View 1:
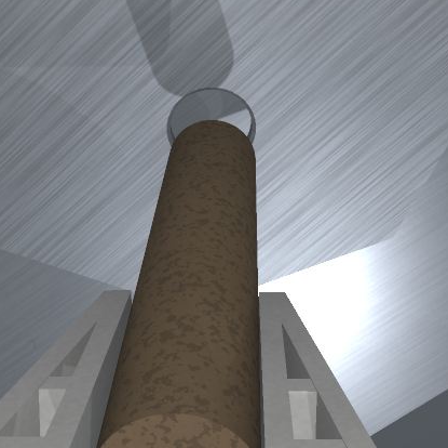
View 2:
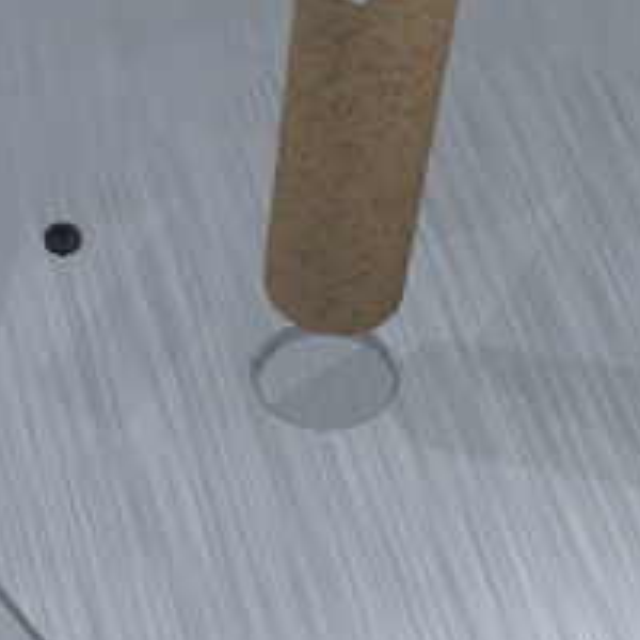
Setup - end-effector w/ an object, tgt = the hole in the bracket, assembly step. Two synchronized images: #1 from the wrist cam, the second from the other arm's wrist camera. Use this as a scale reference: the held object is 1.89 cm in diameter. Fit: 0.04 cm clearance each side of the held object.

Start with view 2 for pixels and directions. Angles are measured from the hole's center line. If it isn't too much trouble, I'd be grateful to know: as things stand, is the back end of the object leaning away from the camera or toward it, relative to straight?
Away
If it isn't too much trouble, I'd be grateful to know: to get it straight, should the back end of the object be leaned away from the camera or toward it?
Toward
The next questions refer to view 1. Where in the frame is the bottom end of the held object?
(212, 160)
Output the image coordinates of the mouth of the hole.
(211, 129)
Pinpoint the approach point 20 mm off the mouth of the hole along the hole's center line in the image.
(214, 166)
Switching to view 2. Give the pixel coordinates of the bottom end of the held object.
(333, 281)
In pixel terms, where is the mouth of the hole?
(325, 368)
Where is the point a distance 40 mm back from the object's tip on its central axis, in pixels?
(367, 56)
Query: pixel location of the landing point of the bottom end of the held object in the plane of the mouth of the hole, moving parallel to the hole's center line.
(333, 369)
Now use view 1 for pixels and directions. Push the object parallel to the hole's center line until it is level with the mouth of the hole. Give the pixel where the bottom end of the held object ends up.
(209, 125)
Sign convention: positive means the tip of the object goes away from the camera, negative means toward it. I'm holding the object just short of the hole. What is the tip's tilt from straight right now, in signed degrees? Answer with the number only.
4
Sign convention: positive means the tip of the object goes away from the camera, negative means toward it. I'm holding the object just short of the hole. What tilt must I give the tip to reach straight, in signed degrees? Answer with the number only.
-4
